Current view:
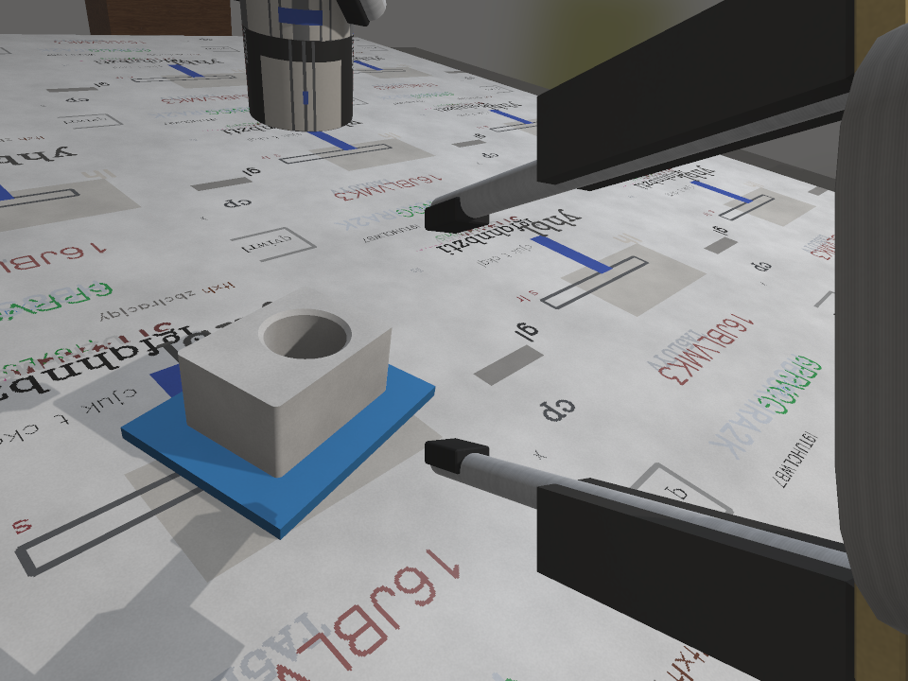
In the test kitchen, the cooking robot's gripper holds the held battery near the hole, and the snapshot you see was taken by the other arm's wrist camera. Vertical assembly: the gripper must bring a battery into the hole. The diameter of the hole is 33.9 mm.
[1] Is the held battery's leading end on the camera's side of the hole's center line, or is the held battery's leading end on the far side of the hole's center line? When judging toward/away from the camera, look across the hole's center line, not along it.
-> camera's side
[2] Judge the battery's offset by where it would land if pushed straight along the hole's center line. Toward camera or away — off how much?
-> 4.1 mm toward the camera.
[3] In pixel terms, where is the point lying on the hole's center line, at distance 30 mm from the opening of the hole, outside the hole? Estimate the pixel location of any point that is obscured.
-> (306, 268)
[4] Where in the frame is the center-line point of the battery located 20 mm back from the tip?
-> (299, 49)
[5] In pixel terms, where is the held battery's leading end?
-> (301, 114)
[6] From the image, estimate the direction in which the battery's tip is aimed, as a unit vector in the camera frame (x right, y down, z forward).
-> [-0.12, 0.78, 0.61]
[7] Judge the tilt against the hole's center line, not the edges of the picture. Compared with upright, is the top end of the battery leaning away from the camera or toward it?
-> toward
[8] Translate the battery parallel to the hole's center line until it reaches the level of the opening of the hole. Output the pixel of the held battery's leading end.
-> (300, 337)
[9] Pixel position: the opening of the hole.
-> (305, 332)
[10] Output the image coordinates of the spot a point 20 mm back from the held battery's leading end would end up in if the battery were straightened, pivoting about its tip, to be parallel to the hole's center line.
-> (302, 48)
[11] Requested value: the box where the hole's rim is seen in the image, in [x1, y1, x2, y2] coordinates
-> [263, 311, 347, 356]
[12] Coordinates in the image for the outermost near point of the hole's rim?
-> (305, 356)
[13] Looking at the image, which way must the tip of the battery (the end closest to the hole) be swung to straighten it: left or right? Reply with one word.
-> left
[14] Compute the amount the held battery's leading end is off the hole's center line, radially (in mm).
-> 4.5 mm
